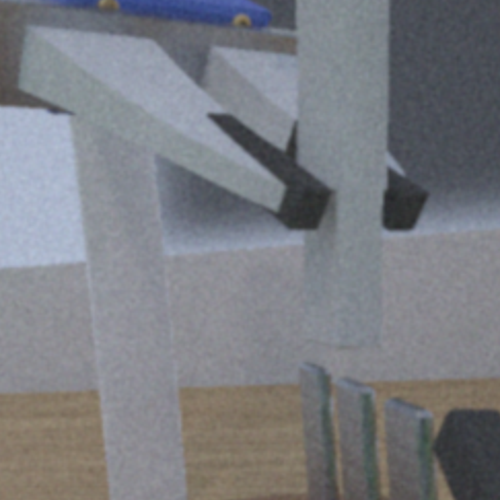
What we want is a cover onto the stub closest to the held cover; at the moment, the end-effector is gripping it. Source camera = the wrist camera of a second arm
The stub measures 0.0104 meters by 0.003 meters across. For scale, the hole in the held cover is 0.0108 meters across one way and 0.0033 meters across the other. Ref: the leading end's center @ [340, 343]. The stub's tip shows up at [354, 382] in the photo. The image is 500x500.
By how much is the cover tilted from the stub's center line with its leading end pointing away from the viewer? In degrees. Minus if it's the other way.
-2
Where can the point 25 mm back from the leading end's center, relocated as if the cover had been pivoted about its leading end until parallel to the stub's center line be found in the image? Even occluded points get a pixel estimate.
[330, 191]
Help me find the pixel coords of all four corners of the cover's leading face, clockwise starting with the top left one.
[302, 338], [344, 338], [382, 347], [336, 349]
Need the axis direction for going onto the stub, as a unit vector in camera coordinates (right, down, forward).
[0.09, 0.99, 0.07]
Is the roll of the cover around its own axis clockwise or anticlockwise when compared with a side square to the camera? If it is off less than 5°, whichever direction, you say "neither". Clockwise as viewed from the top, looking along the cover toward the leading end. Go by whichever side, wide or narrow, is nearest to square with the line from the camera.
anticlockwise
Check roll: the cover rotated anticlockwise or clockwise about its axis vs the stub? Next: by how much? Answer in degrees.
0°
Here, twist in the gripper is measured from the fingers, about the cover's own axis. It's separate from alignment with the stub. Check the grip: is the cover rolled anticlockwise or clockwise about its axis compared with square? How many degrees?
18° clockwise
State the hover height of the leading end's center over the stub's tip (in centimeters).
0.6
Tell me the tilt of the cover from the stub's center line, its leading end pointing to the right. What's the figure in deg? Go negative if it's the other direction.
-4
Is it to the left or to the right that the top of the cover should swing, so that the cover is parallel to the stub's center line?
left
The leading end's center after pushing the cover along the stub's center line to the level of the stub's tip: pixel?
[343, 379]
